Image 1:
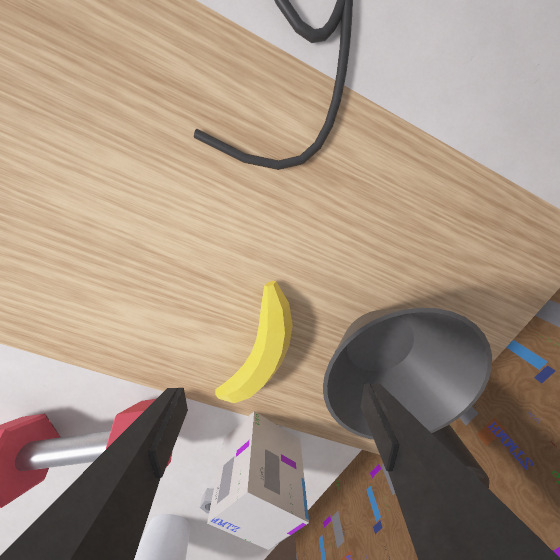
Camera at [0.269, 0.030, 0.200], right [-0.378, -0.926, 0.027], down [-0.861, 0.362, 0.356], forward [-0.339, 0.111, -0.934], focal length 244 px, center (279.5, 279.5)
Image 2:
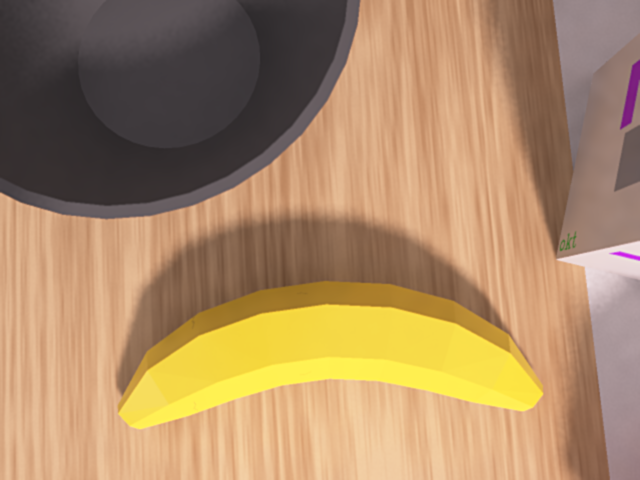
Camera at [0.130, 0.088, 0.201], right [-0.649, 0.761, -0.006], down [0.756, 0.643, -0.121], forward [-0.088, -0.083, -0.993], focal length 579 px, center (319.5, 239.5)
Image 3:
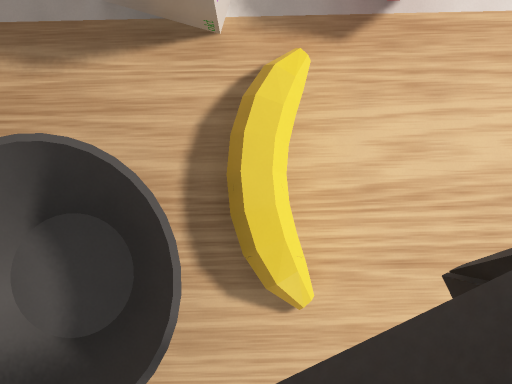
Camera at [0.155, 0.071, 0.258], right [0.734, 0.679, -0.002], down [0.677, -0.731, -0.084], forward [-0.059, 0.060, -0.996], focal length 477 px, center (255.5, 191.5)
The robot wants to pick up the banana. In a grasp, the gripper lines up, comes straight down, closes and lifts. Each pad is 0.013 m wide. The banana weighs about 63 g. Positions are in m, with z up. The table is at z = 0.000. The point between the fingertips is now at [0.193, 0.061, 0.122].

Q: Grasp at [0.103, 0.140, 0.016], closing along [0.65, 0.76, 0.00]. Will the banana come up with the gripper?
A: No
